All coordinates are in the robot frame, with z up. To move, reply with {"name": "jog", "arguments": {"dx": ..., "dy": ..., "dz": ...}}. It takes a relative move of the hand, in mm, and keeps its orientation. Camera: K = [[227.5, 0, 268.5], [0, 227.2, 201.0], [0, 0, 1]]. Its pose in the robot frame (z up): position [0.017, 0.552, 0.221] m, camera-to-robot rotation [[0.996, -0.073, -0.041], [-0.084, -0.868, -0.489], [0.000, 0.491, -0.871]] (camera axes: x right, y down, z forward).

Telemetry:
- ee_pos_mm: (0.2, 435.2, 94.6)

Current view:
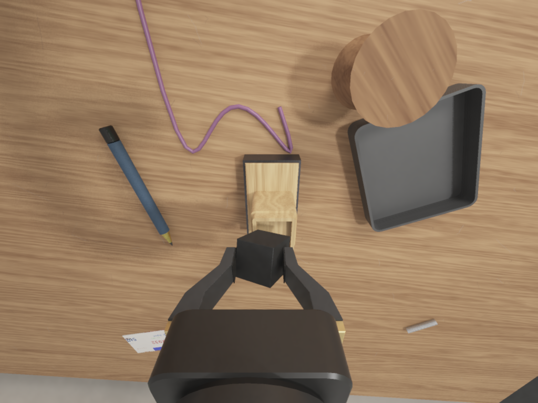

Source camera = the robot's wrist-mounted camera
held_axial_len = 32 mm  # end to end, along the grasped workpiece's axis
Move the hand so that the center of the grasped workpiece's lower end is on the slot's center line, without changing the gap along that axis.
{"name": "jog", "arguments": {"dx": 2.0, "dy": 4.2, "dz": 0.0}}
